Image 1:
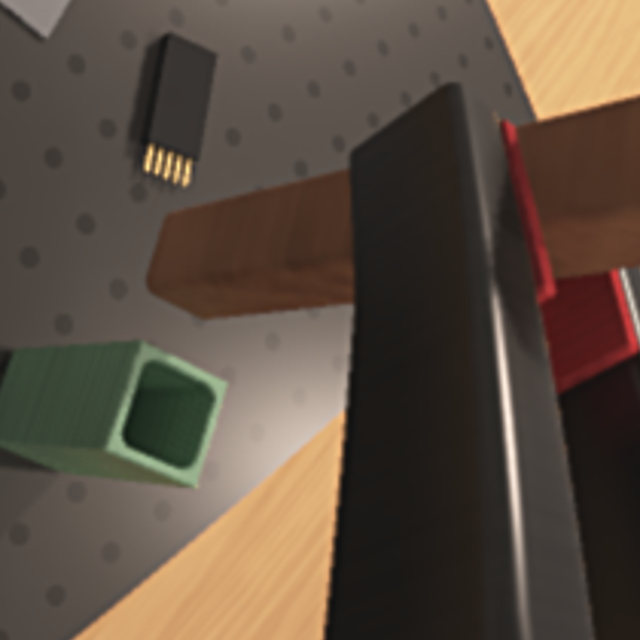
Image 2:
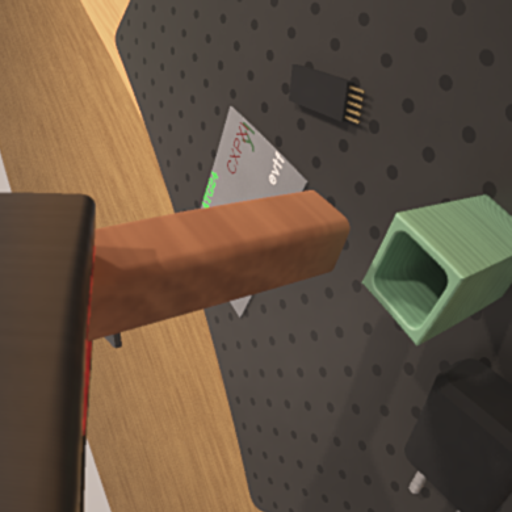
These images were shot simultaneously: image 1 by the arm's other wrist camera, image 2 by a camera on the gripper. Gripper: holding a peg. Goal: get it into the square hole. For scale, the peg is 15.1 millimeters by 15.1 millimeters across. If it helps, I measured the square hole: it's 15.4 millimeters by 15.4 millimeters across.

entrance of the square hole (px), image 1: (169, 415)
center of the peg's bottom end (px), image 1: (188, 266)
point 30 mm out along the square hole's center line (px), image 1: (290, 417)
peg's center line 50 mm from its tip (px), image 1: (411, 226)
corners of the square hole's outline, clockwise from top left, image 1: (147, 354), (217, 389), (191, 474), (118, 443)
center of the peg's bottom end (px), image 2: (321, 231)
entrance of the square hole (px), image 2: (408, 280)
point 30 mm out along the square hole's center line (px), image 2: (304, 319)
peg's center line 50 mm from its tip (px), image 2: (122, 277)
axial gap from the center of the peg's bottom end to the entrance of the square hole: 1.3 mm
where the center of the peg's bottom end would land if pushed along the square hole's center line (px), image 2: (325, 230)
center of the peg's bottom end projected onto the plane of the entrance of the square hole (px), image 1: (184, 266)
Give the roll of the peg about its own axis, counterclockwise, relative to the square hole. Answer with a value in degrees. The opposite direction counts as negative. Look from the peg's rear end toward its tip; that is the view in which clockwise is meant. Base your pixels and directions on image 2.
1
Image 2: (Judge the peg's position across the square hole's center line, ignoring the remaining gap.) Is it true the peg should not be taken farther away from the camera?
Yes
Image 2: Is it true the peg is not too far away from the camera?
No
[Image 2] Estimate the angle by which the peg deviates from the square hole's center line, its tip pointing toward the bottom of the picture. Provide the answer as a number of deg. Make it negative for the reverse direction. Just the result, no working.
0
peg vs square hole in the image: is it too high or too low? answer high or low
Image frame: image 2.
high
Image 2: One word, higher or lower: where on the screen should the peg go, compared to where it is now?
lower
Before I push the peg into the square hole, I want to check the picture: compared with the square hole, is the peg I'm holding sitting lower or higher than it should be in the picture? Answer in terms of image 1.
higher
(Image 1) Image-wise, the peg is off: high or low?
High
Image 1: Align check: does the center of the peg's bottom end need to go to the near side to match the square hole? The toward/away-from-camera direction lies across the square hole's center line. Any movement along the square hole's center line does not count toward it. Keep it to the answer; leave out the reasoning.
yes
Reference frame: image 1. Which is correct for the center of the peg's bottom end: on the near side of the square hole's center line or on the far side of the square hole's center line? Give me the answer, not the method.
far side
